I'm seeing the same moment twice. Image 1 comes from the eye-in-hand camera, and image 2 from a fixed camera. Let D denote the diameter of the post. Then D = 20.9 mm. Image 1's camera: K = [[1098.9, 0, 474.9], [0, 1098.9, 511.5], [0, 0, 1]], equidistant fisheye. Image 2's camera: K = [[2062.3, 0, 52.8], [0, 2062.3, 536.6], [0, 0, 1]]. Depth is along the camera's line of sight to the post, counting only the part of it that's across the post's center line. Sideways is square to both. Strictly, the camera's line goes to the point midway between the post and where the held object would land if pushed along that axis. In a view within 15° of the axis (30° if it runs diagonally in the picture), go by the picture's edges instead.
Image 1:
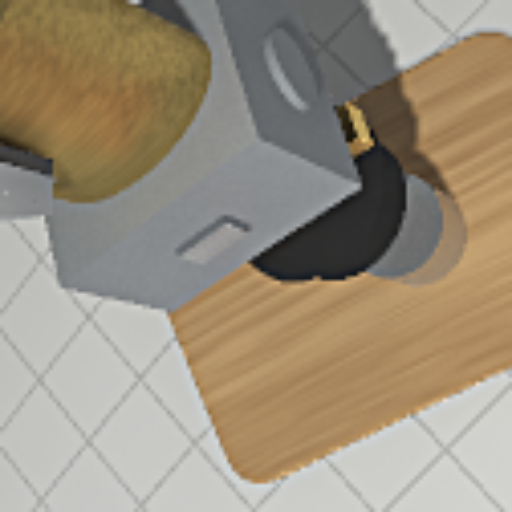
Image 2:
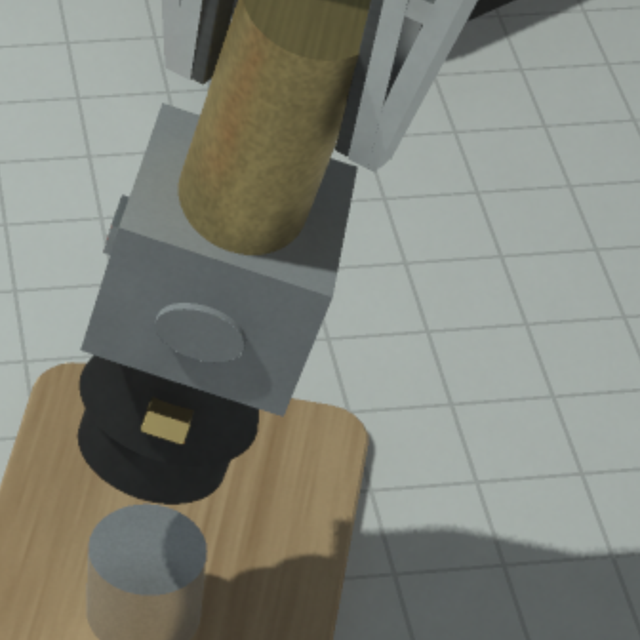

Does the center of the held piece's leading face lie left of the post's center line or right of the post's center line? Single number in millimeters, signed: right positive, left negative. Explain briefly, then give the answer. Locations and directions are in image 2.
Leading end at (151, 452), post at (147, 548)
Gap along the axis ≈ 24.7 mm
Pushed straight on, it lands at (145, 546)
Its miss has a component of 2.5 px left
Scale that way ≈ 5.68 px/mm
Offset = 2.5 / 5.68 = 0.4 mm
Final answer: -0.4

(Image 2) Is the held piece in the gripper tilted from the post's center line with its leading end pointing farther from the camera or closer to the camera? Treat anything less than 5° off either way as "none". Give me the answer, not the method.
Closer

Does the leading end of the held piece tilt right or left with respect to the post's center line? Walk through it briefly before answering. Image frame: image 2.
Leading end at (151, 452)
50 mm back along its center line: (238, 209)
If it were straight, that would be at (166, 224)
The difference has a component of 71.8 px right
At about 6.7 px/mm, that's 71.8 / 6.7 = 10.7 mm
Its back end leans asin(10.7 / 50) = 12° that way, so its leading end points left
Final answer: Left
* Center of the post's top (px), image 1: (390, 224)
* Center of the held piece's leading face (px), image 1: (343, 208)
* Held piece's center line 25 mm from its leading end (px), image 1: (252, 169)
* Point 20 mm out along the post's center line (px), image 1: (353, 208)
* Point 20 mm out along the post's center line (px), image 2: (152, 473)
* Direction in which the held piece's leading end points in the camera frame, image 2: [-0.23, 0.71, 0.67]
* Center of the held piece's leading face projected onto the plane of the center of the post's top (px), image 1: (389, 227)

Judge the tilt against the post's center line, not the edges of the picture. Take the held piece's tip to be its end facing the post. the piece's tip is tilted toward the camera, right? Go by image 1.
yes

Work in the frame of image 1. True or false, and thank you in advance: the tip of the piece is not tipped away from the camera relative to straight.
True
